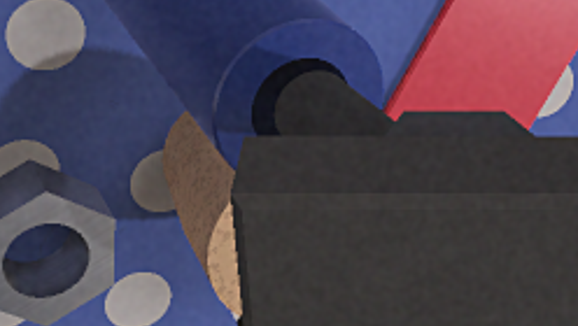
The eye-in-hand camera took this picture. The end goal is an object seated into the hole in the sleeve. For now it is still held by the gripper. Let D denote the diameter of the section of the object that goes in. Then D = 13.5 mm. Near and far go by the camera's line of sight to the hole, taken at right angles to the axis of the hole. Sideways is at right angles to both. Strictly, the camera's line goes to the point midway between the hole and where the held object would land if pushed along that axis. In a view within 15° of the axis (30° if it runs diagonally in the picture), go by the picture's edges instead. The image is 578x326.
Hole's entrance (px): (301, 107)
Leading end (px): (312, 108)
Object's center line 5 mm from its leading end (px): (327, 125)
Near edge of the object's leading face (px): (289, 83)
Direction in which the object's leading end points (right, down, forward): [-0.45, -0.50, 0.74]
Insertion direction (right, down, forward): [-0.45, -0.50, 0.74]
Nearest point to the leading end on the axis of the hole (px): (307, 113)
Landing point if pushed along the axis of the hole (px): (306, 102)
